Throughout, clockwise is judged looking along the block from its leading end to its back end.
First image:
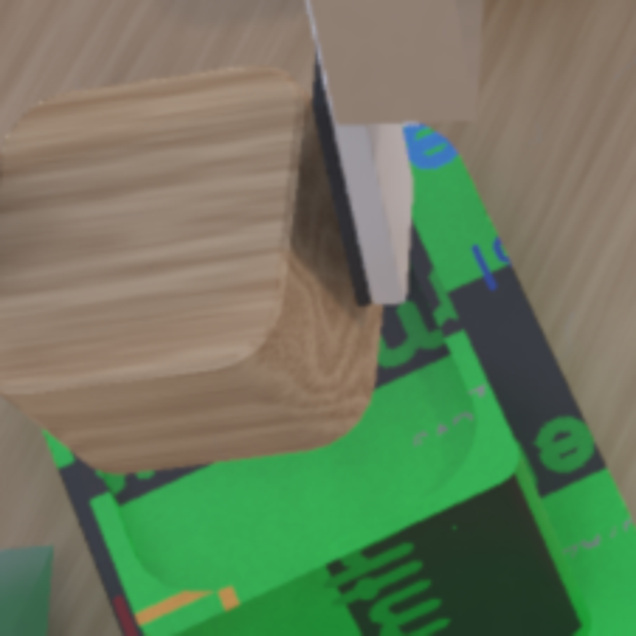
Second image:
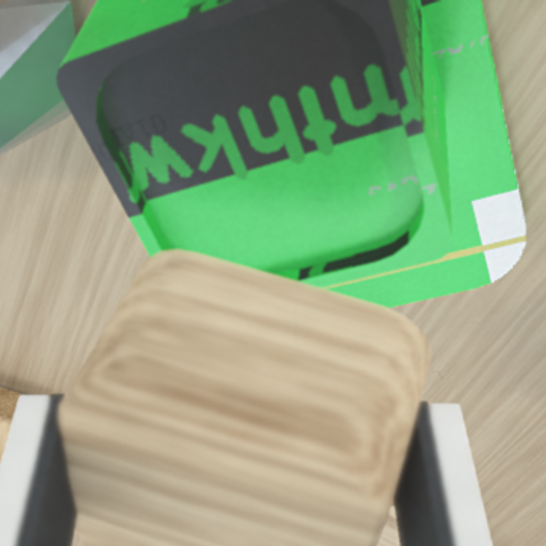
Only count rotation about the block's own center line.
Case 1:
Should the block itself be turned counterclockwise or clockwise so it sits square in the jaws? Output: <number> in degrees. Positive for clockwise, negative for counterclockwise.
+3.4
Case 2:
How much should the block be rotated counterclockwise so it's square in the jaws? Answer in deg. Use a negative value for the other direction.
-3.4
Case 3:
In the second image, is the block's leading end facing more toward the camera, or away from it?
away
